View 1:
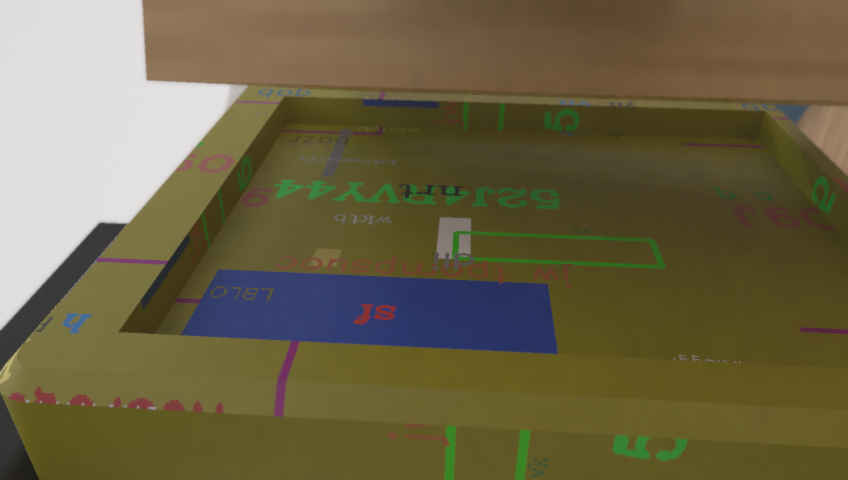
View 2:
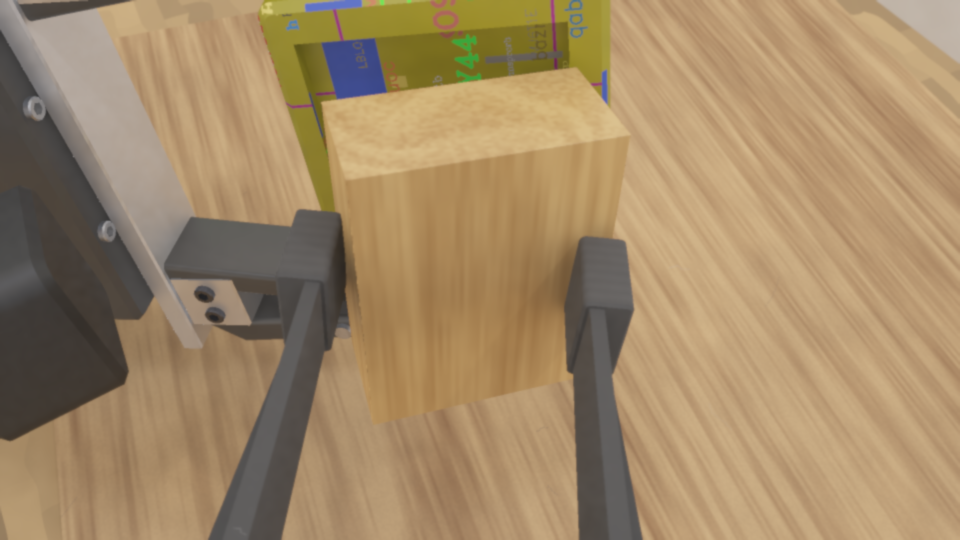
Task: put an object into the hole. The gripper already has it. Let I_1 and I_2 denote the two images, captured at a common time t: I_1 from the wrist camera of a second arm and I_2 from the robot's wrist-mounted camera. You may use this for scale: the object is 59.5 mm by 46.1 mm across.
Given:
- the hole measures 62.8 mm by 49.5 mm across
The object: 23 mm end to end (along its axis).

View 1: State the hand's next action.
Tilt the object's tail end 3 degrees right and 20 degrees toward the camera, pivoting on its leading end. Roll it 8 degrees counterclockwise, as seen from its tail end. Shift the object 3.4 mm left. Then push it straight in.
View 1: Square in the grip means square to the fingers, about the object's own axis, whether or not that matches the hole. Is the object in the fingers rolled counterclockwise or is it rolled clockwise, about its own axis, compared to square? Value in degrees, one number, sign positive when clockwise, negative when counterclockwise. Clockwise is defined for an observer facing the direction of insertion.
-4
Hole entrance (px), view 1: (532, 190)
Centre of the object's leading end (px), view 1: (579, 96)
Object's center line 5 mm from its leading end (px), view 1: (584, 41)
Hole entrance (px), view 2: (452, 173)
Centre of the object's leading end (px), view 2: (453, 217)
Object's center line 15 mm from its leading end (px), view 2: (475, 265)
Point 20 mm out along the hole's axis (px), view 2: (444, 239)
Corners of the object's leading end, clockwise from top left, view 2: (321, 101), (576, 67), (550, 301), (351, 342)
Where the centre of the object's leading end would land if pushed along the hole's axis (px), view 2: (457, 186)
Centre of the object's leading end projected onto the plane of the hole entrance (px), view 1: (567, 189)
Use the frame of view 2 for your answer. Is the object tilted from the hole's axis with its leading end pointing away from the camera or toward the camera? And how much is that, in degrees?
4 degrees away
